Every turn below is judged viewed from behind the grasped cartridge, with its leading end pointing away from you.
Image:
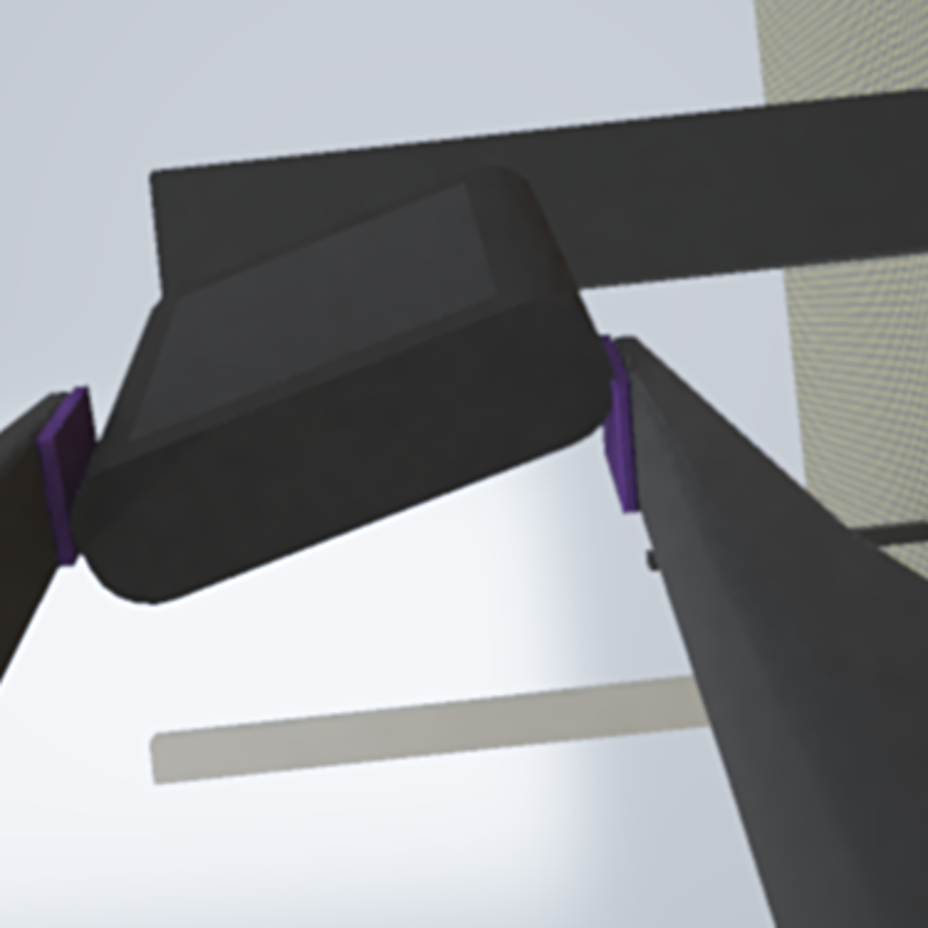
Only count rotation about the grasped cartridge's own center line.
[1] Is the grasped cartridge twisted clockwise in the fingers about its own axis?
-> No
